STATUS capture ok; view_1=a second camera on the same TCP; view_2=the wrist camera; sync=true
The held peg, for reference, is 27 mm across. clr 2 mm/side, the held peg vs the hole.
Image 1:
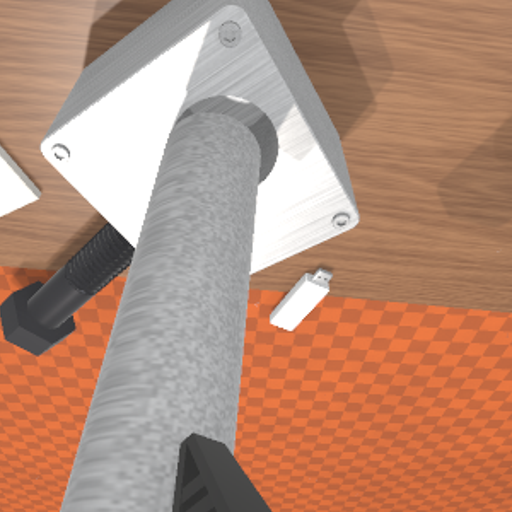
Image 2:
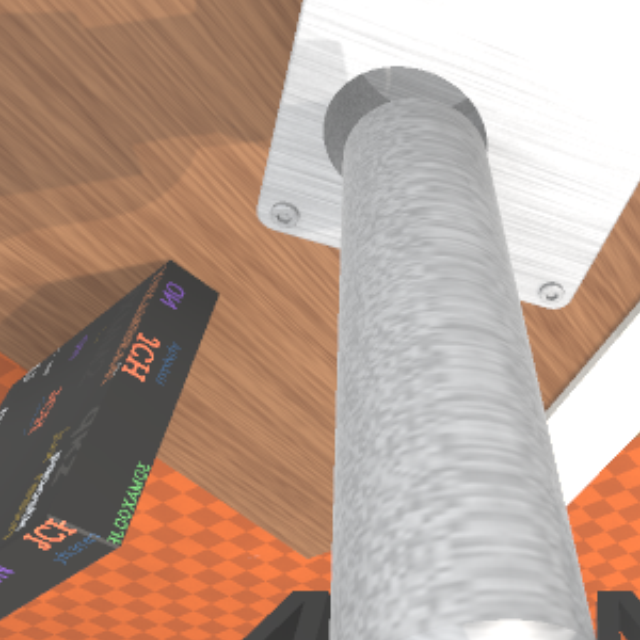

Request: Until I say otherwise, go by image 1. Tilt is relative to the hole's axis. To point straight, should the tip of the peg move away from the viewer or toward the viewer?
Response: away
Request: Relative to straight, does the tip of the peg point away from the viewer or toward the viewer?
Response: toward
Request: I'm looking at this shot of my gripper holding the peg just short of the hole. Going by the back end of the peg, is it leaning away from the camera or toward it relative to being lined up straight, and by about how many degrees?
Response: Away from the camera, 7°
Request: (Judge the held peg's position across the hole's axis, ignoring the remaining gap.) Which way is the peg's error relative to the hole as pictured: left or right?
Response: Left
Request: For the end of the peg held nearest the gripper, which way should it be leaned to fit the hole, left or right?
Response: right
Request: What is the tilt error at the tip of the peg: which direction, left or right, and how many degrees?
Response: Right, 3°
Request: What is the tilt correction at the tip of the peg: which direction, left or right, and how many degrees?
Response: Left, 3°
